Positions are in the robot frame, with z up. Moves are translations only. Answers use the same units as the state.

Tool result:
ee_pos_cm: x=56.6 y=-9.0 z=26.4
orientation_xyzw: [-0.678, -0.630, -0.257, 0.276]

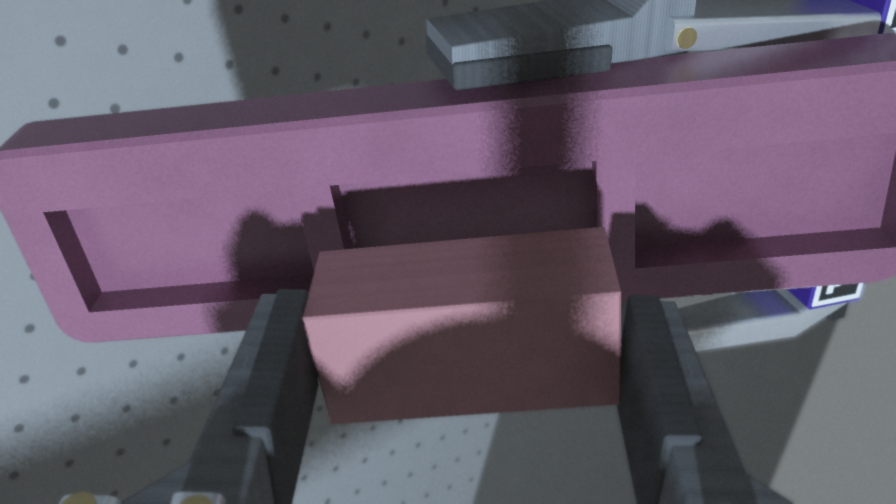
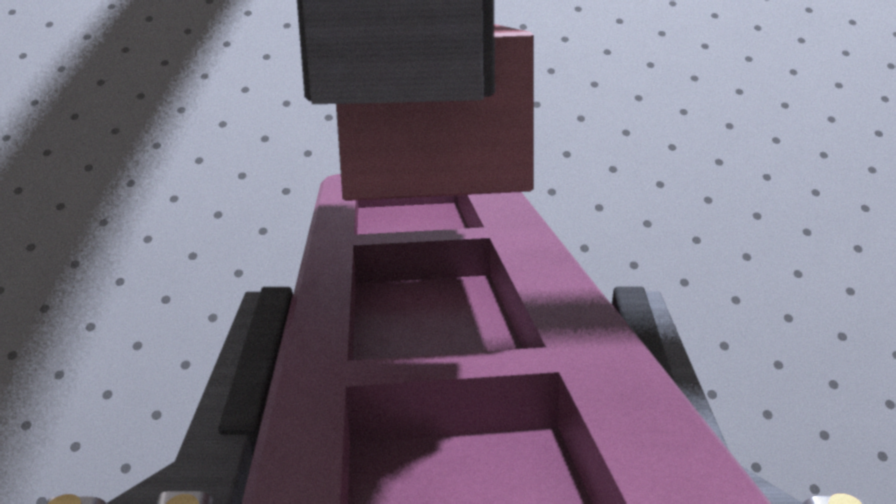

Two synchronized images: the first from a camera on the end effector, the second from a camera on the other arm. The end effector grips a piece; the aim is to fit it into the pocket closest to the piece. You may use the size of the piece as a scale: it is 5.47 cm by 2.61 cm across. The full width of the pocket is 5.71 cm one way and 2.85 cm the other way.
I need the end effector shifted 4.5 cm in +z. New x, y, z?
x=56.6 y=-9.0 z=30.9
